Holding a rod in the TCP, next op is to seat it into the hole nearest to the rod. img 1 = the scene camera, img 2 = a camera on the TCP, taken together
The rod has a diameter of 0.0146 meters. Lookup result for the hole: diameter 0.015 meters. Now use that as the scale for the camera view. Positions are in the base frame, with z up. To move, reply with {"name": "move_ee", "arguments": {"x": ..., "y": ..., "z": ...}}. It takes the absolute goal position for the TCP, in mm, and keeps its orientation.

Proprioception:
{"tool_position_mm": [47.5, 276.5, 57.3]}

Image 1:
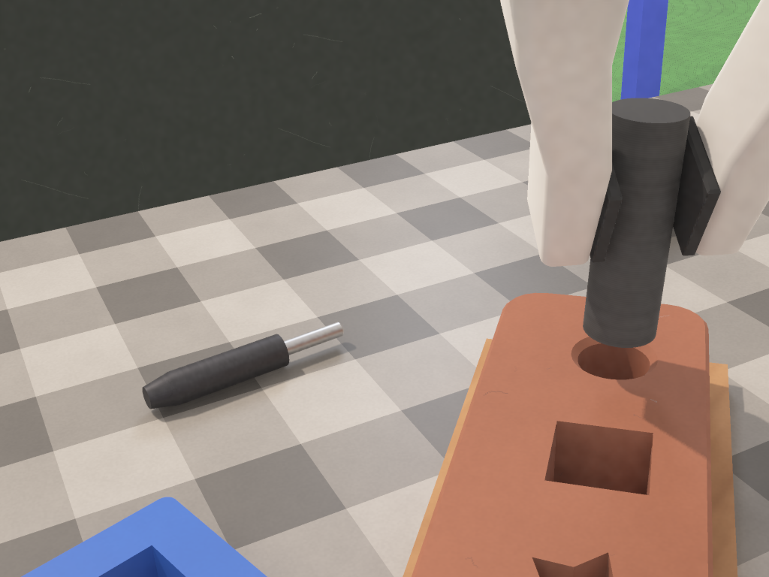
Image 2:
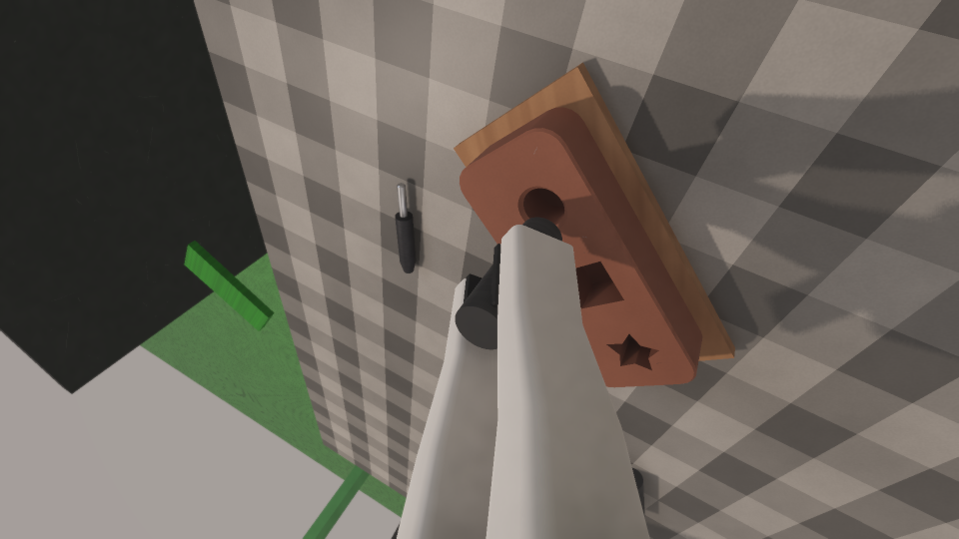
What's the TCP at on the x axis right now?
47.5 mm
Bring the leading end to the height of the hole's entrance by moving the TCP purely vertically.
{"name": "move_ee", "arguments": {"x": 47.5, "y": 276.5, "z": 47.5}}
